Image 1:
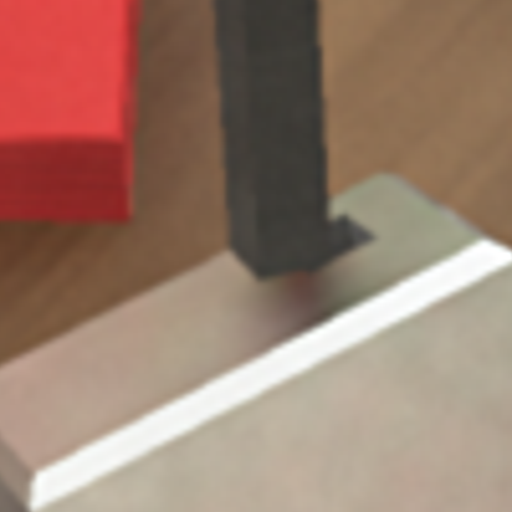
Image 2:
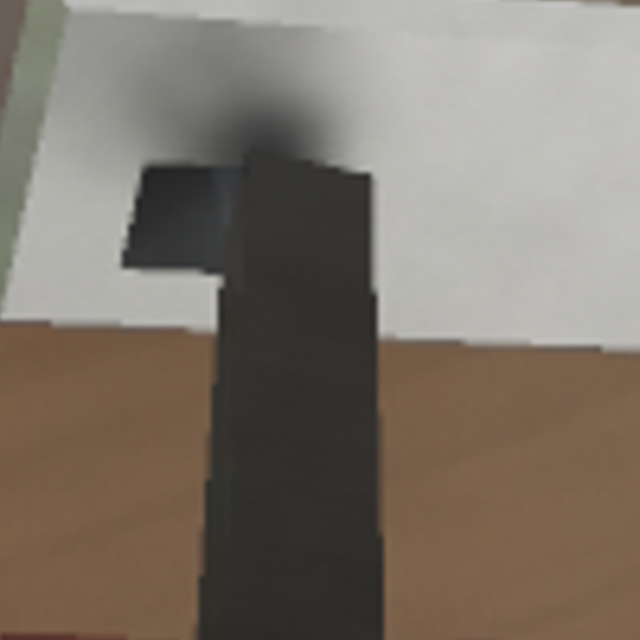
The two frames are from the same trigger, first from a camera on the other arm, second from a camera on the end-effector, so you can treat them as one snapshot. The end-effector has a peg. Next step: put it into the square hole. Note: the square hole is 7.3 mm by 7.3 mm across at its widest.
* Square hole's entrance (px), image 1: [326, 243]
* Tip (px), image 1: [280, 256]
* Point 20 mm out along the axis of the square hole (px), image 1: [259, 52]
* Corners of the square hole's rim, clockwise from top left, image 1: [275, 248], [344, 213], [378, 238], [308, 274]
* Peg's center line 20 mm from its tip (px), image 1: [268, 51]
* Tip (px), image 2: [296, 216]
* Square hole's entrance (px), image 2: [194, 219]
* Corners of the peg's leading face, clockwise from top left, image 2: [249, 148], [372, 174], [343, 283], [221, 257]
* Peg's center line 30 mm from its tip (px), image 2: [289, 533]
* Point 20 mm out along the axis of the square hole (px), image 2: [266, 455]
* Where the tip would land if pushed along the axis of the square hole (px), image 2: [289, 195]
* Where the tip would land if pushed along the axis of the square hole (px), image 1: [287, 275]

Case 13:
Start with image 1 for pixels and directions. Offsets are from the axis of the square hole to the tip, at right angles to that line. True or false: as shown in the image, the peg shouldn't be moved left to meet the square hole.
True

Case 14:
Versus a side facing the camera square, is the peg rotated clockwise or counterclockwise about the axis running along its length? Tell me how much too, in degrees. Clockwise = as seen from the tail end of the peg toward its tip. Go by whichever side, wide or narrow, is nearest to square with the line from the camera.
Can't tell exactly from this view: somewhere between 2.0 degrees clockwise and 29.0 degrees counterclockwise. A closer look or another angle would help.

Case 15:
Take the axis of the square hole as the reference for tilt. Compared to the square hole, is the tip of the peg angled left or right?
Left.

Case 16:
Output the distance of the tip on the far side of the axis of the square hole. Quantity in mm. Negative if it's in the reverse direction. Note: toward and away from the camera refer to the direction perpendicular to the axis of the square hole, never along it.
-3.4

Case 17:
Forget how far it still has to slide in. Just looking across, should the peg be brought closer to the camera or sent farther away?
farther away
